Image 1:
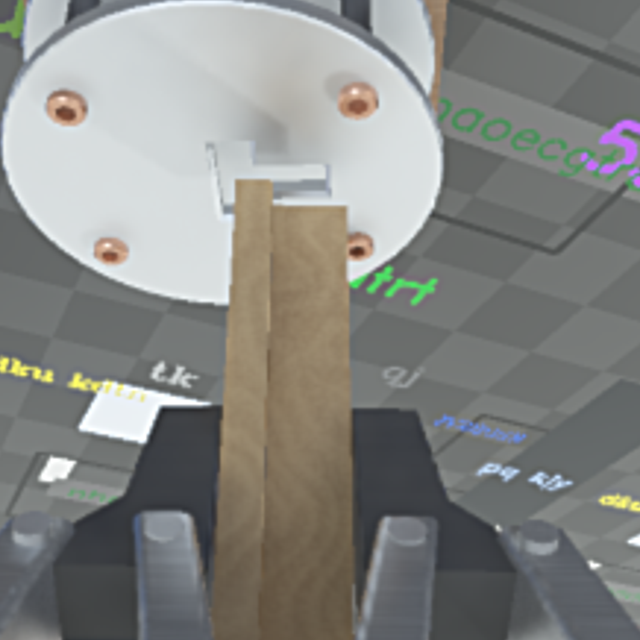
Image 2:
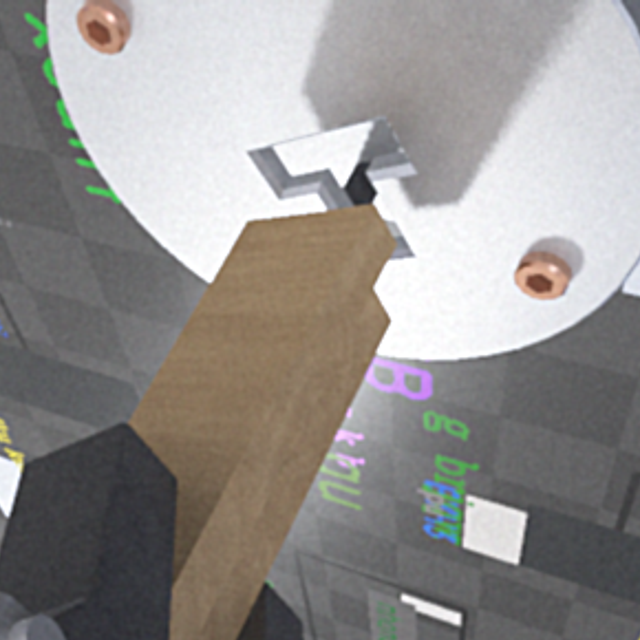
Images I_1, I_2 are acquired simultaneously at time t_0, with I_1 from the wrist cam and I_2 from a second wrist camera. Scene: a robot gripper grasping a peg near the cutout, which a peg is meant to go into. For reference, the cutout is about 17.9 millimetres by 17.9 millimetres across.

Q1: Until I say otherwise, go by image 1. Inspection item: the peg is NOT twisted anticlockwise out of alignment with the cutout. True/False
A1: True
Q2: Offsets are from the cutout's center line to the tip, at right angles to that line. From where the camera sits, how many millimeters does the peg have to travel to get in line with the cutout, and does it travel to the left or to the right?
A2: 4 mm, to the left
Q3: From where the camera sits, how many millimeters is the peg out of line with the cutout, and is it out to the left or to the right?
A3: 4 mm, to the right
